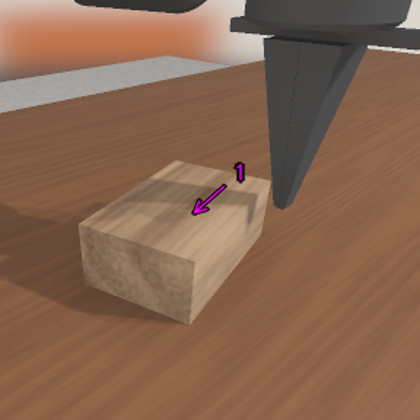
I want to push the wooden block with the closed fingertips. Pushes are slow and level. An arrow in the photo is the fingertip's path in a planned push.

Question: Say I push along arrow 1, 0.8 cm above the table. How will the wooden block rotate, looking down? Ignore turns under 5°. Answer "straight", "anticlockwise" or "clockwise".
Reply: straight
